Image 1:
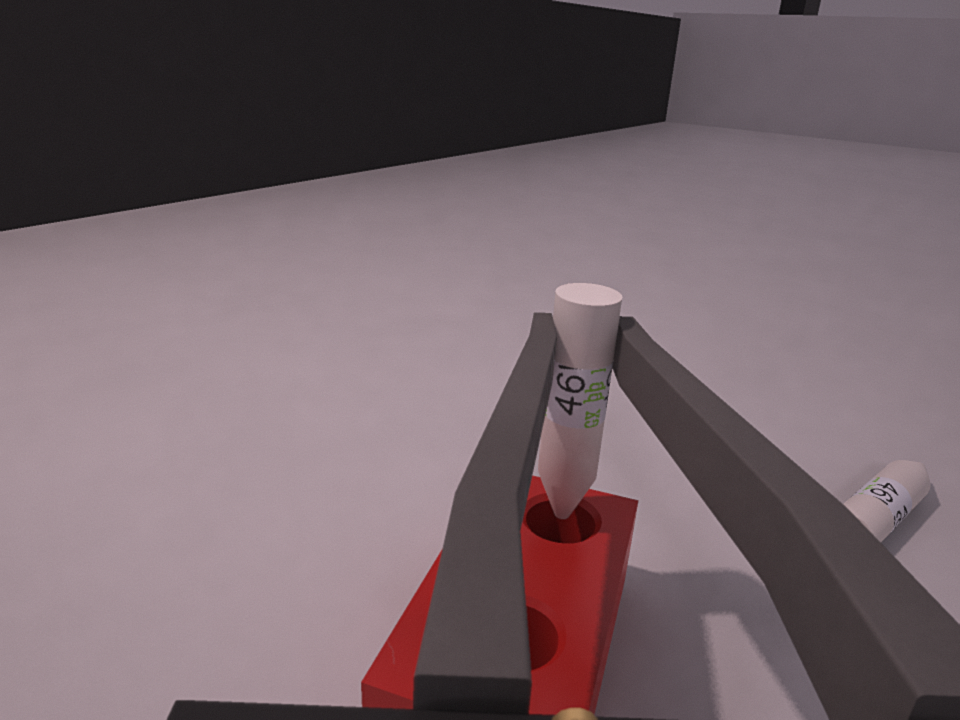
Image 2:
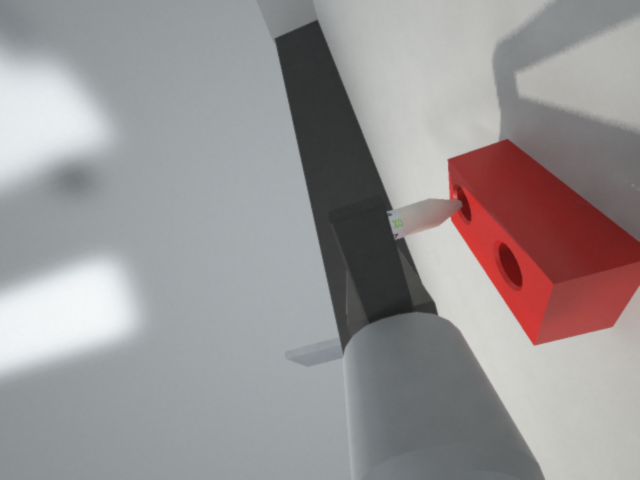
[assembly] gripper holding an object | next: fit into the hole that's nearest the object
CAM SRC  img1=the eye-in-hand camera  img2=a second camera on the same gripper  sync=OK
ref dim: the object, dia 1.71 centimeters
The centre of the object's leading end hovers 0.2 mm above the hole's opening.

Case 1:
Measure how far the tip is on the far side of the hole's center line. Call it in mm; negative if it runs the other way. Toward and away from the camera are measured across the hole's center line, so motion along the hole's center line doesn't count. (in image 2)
1
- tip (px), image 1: (561, 514)
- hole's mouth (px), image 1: (561, 516)
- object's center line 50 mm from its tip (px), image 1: (580, 364)
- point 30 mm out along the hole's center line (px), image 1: (571, 430)
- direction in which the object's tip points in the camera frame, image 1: [-0.05, 0.91, 0.42]
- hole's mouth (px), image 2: (461, 204)
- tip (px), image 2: (460, 203)
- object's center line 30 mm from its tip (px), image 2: (409, 220)
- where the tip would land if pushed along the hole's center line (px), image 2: (460, 203)
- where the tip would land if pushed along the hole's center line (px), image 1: (561, 514)
